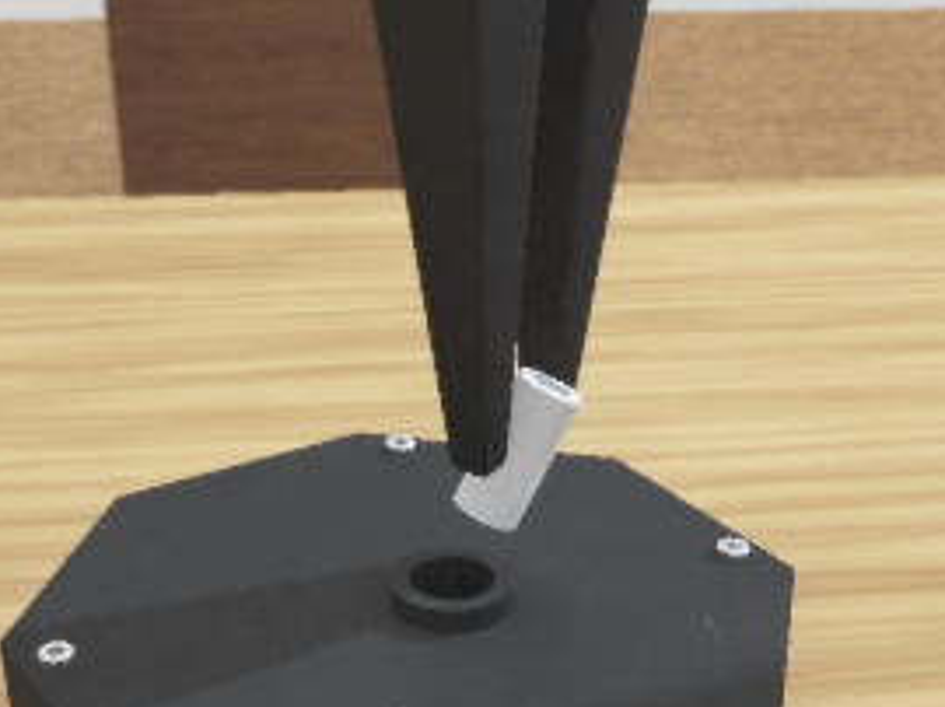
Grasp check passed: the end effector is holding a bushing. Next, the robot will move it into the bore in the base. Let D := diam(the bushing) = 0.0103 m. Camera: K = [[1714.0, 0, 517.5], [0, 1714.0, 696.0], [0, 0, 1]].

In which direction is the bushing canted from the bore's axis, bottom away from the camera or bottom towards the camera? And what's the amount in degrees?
towards, 9 degrees

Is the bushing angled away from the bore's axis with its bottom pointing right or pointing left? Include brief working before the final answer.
Bottom at (484, 512)
20 mm back along its center line: (546, 394)
If it were straight, that would be at (486, 387)
The difference has a component of 61.0 px right
At about 6.97 px/mm, that's 61.0 / 6.97 = 8.8 mm
Its back end leans asin(8.8 / 20) = 26° that way, so its bottom points left
So: left

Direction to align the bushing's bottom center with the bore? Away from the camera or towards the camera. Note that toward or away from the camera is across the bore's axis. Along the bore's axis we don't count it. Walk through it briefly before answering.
Bottom at (484, 512), bore at (452, 577)
Gap along the axis ≈ 6.9 mm
Pushed straight in, it lands at (484, 552)
Its miss has a component of 25.3 px away from the camera
Scale that way ≈ 3.33 px/mm
Offset = 25.3 / 3.33 = 7.6 mm
So: towards

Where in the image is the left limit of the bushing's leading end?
(453, 497)

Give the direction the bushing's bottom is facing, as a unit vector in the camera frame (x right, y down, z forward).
[-0.45, 0.81, 0.36]

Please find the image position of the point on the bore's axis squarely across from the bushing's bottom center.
(452, 536)
